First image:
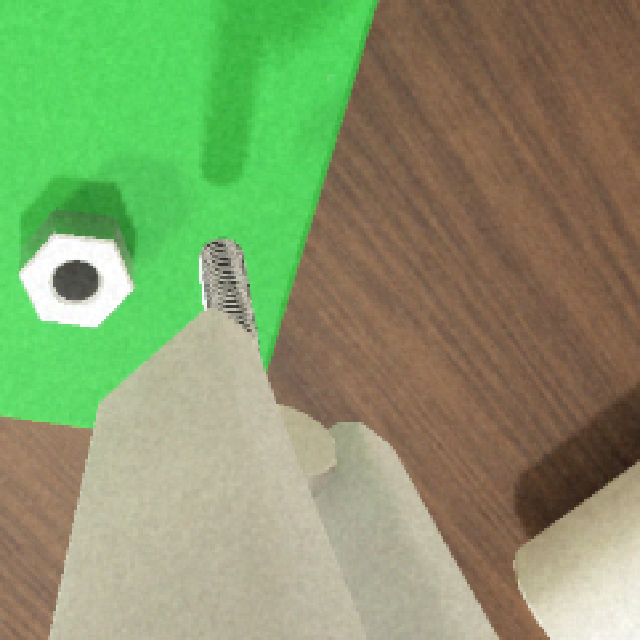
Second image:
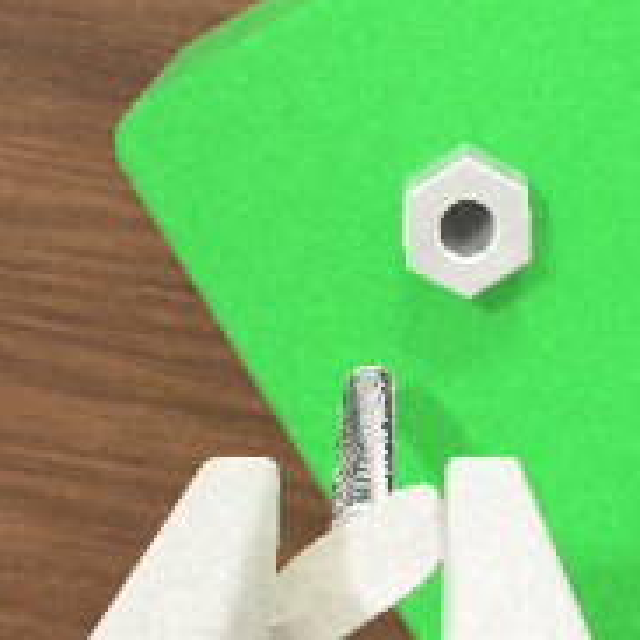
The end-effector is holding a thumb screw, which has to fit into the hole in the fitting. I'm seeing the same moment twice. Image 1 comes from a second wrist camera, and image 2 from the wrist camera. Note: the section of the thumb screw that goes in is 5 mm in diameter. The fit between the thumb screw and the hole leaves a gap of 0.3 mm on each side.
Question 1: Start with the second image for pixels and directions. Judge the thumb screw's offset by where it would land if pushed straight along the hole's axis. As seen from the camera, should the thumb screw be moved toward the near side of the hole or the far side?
near
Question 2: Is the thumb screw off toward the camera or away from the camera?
away from the camera
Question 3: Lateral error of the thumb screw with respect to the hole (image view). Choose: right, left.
Left
